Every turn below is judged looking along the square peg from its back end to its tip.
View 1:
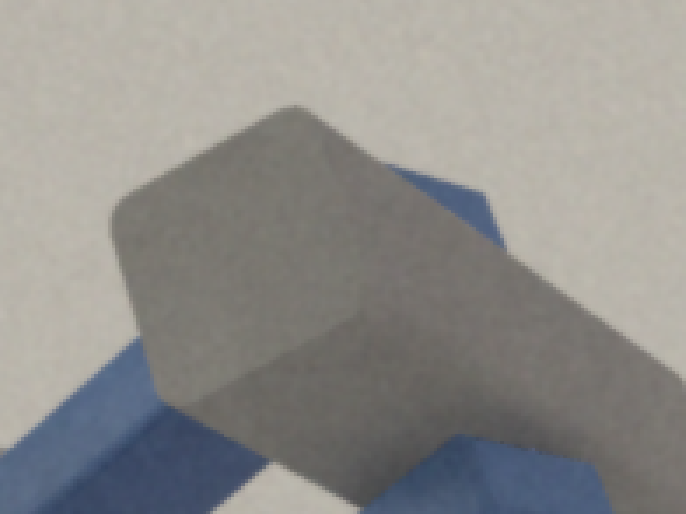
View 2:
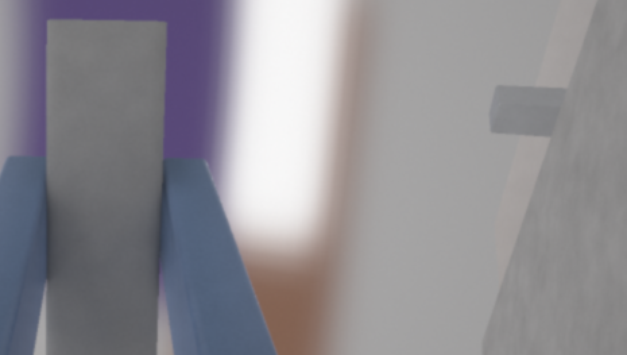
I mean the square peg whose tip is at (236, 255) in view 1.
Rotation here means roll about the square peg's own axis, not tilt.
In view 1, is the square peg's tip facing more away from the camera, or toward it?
Toward

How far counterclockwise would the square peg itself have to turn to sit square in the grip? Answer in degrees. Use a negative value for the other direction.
-3.0
